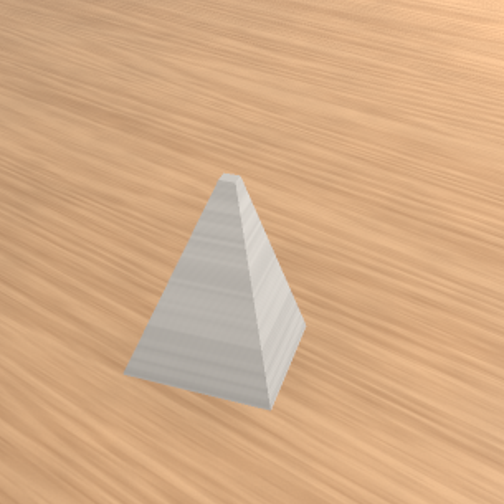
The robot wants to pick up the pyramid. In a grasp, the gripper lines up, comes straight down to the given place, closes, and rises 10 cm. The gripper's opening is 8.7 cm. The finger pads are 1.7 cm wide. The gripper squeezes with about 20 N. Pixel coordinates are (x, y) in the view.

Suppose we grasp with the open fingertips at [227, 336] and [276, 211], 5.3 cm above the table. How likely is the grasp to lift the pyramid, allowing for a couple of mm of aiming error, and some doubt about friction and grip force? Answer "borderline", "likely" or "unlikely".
likely
